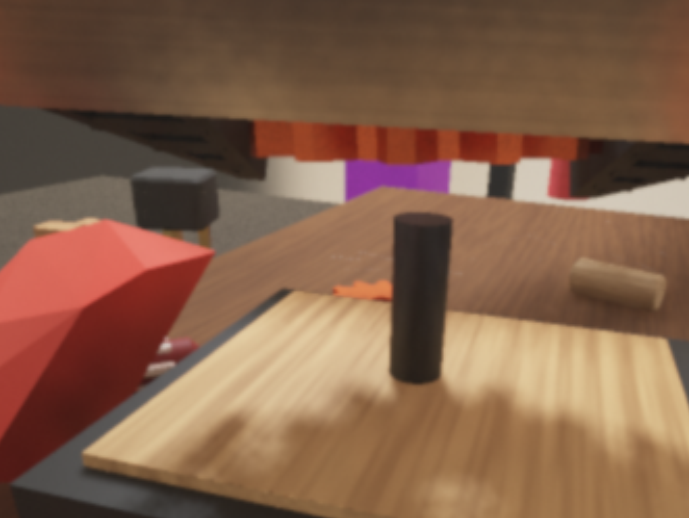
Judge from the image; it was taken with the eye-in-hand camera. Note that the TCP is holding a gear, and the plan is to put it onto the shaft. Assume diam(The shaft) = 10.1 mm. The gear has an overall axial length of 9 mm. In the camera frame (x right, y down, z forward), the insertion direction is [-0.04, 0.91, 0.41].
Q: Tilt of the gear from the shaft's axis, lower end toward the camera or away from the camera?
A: toward
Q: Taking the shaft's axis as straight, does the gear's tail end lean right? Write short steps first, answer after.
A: Lower end at (423, 151)
10 mm back along its center line: (424, 86)
If it were straight, that would be at (427, 86)
The difference has a component of 2.7 px left
At about 6.2 px/mm, that's 2.7 / 6.2 = 0.4 mm
Its tail end leans asin(0.4 / 10) = 2° that way, so its lower end points right
=> no
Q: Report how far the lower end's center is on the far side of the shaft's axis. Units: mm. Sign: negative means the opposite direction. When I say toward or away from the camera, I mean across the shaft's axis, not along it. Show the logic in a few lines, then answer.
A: Lower end at (423, 151), shaft at (423, 218)
Gap along the axis ≈ 10.5 mm
Pushed straight on, it lands at (420, 213)
Its miss has a component of 4.9 px away from the camera
Scale that way ≈ 1.28 px/mm
Offset = 4.9 / 1.28 = 3.8 mm
=> +3.8
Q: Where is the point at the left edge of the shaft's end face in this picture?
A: (393, 217)
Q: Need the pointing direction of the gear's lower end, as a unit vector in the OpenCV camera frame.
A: [0.00, 0.93, 0.36]
